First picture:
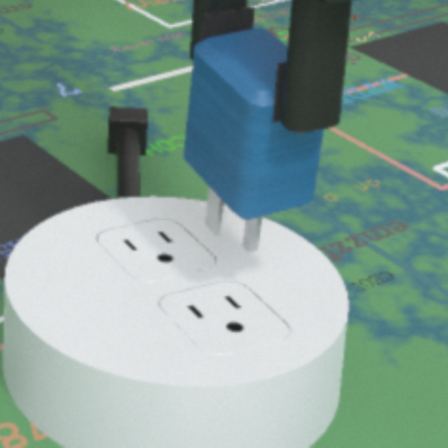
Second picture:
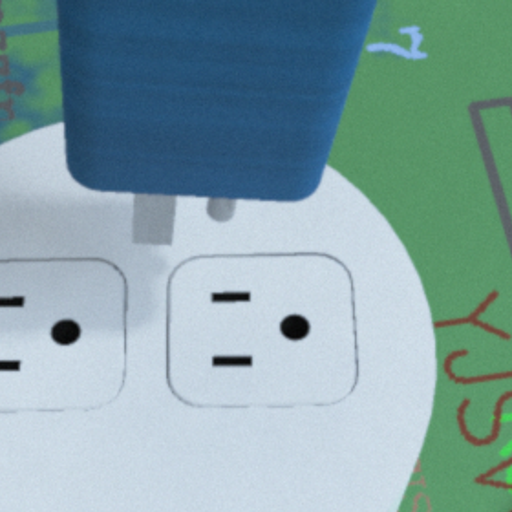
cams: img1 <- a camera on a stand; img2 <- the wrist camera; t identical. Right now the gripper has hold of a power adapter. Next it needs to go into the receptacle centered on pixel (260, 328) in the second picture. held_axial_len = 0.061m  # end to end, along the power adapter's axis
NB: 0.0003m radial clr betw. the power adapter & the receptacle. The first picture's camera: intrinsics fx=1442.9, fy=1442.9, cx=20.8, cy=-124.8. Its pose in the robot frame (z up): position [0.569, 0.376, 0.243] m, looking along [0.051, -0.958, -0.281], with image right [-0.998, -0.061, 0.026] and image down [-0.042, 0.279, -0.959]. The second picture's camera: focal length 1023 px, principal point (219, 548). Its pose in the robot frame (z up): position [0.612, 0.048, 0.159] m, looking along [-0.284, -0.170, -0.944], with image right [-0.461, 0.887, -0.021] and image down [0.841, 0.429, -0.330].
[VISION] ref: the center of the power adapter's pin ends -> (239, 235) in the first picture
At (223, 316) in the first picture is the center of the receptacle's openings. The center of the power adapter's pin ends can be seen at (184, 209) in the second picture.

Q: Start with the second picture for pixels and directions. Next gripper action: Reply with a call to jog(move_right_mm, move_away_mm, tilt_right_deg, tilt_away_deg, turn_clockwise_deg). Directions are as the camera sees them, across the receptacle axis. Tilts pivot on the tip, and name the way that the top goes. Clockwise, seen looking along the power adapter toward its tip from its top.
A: jog(12.2, -12.1, -7, 2, 0)
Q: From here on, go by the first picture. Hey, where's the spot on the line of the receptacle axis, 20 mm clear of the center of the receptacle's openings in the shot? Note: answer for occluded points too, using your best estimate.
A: (228, 255)
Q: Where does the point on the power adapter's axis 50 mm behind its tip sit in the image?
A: (257, 92)
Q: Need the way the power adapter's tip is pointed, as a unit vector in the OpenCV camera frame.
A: [-0.04, 0.91, 0.40]
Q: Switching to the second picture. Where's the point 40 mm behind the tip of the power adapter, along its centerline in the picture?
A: (207, 13)
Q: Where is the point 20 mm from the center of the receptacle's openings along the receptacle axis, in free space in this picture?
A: (263, 259)
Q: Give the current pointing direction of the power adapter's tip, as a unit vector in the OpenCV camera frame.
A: [-0.10, 0.29, 0.95]
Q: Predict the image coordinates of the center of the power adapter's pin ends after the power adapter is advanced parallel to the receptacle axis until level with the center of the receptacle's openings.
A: (189, 270)
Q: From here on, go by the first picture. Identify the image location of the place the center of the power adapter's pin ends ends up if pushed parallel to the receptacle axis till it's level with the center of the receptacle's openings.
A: (235, 285)
